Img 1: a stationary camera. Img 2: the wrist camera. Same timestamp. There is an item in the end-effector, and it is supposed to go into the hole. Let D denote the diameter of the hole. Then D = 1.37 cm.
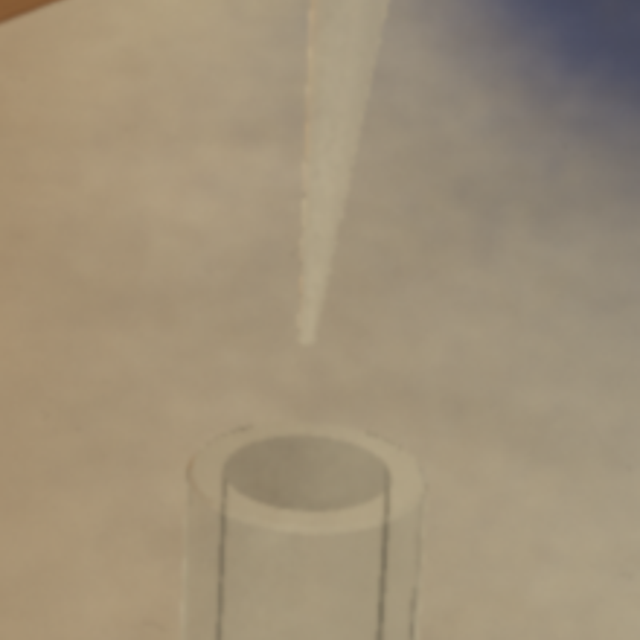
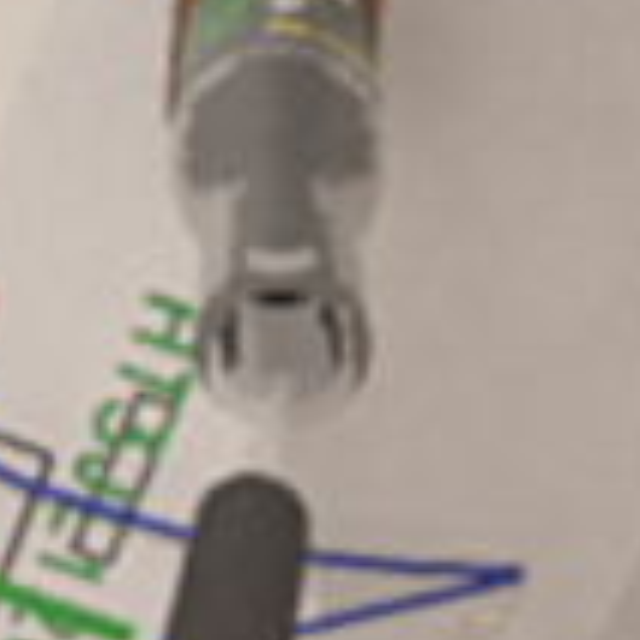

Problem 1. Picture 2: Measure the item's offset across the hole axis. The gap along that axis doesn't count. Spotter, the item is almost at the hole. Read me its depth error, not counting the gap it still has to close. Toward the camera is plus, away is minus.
+1.4 mm
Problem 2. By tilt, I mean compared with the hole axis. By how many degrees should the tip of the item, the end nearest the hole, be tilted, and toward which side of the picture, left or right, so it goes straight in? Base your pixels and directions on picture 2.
5° to the left
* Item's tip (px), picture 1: (306, 340)
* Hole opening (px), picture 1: (306, 472)
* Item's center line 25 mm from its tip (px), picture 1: (342, 54)
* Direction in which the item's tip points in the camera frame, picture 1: [-0.09, 0.93, 0.35]
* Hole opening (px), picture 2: (281, 349)
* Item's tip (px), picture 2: (281, 379)
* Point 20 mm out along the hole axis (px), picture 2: (282, 422)
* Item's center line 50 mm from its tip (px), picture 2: (235, 609)
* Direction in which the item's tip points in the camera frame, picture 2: [0.11, -0.41, 0.90]
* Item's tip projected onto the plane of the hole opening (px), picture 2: (281, 336)
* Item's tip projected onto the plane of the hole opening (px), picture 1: (299, 479)
